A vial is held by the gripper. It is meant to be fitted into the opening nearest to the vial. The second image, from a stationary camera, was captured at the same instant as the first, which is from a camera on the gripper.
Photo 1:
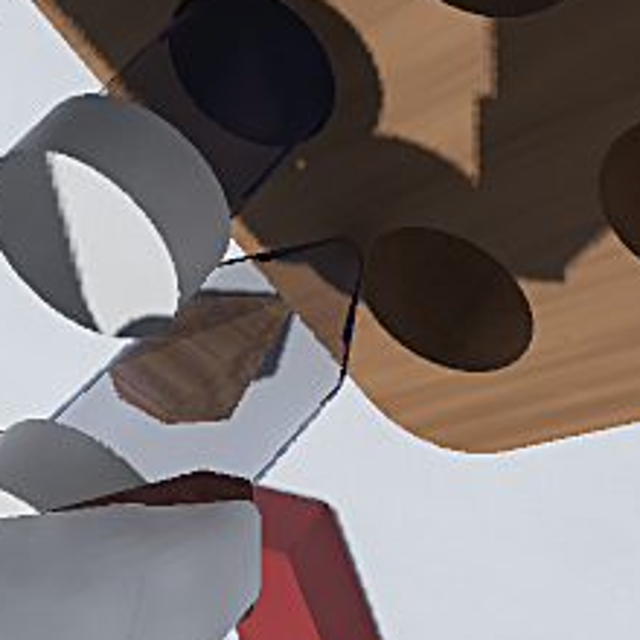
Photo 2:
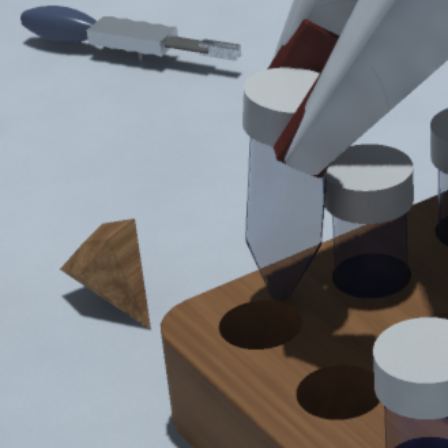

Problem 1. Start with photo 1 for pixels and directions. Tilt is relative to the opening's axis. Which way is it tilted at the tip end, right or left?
right
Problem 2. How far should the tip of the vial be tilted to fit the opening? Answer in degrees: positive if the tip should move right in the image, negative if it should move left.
-4.1°
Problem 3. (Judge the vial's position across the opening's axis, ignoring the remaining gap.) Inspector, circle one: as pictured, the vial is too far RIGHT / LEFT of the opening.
Left
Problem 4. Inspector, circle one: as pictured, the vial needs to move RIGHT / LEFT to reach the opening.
Right
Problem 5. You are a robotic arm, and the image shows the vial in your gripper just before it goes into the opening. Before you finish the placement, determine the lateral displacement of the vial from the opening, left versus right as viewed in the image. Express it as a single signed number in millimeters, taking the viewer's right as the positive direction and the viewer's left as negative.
-10.3 mm
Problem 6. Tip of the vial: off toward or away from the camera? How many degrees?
Away, 5.1°
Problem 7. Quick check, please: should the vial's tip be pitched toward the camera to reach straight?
Yes
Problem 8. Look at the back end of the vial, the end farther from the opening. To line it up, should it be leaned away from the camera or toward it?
Away
